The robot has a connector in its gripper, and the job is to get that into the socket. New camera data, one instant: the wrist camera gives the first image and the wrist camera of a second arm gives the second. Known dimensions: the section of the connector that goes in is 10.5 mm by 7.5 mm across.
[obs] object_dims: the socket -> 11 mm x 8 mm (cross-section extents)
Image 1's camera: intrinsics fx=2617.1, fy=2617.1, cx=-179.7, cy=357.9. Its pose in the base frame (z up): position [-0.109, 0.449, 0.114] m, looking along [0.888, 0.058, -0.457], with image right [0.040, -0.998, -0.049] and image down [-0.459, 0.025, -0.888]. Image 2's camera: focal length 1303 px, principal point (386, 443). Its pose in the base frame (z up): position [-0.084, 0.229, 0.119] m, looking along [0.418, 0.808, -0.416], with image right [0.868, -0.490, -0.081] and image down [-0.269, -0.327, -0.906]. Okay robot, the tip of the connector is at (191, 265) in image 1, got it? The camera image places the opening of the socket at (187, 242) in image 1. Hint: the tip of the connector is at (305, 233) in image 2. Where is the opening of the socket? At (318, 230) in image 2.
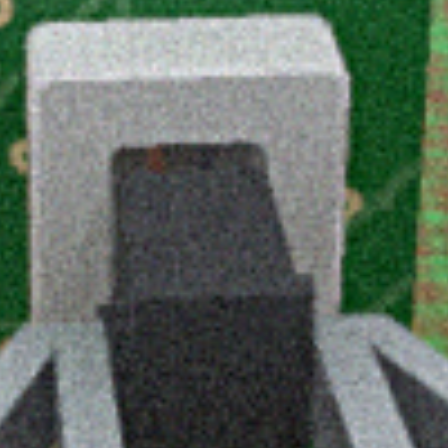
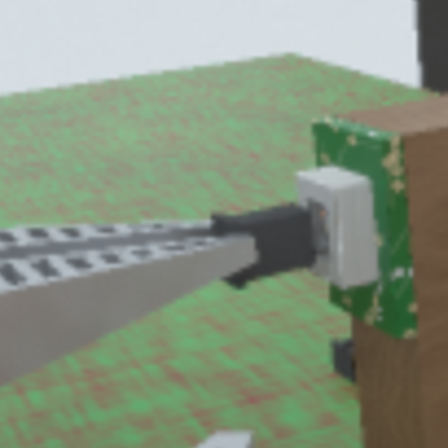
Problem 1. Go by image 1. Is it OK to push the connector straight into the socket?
Yes. It's lined up and straight, so guide it straight in.
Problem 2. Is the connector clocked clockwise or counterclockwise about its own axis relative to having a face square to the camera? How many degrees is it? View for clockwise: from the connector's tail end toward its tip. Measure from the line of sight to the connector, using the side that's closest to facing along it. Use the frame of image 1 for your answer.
Clockwise, 11°
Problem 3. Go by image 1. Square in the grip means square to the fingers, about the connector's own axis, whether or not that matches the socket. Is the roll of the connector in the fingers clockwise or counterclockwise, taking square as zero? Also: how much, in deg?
0°
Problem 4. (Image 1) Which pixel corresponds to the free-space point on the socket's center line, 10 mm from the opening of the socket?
(204, 330)
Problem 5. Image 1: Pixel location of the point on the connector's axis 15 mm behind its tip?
(220, 406)
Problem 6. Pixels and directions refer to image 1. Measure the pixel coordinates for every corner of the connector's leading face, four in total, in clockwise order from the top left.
(117, 171), (269, 166), (263, 355), (116, 359)
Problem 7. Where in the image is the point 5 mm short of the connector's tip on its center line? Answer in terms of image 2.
(280, 239)
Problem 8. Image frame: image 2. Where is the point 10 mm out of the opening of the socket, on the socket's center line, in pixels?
(268, 242)
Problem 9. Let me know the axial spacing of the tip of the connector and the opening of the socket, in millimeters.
2.7 mm
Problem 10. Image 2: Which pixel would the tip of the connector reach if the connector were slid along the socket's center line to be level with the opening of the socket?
(318, 230)
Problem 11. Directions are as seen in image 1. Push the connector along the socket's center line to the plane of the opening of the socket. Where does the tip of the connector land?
(187, 242)
